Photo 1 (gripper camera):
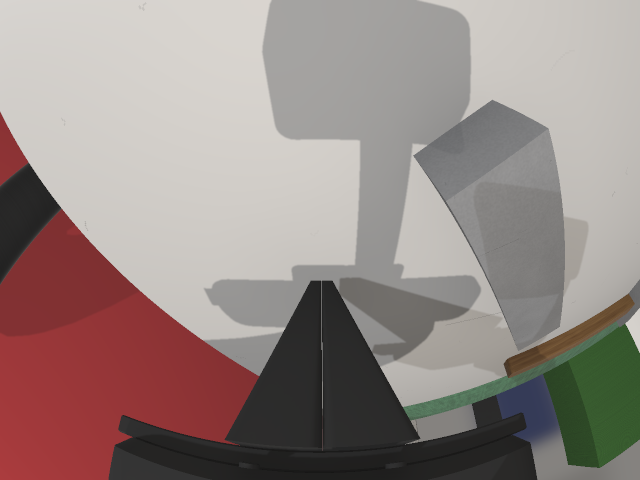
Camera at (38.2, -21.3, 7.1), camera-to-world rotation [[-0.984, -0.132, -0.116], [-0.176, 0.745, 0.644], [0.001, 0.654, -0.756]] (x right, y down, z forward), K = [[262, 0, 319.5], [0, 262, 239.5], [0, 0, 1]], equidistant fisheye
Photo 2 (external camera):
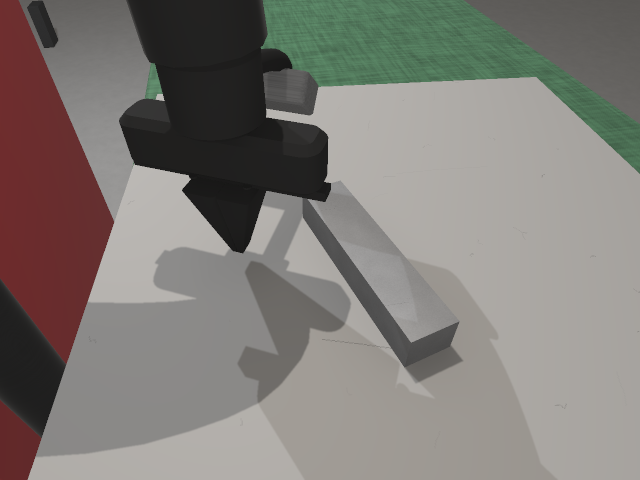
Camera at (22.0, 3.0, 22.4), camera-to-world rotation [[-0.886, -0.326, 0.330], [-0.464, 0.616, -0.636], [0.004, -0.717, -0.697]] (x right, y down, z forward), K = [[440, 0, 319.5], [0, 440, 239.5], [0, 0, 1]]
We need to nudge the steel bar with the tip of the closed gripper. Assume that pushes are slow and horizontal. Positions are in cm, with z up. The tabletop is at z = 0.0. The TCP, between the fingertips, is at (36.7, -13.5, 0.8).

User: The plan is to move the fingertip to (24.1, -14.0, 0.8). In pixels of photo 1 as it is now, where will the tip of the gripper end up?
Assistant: (538, 295)

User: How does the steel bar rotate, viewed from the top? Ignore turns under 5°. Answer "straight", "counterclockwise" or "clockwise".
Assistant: counterclockwise

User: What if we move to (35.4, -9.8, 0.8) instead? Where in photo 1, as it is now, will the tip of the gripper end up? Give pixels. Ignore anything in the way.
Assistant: (334, 336)
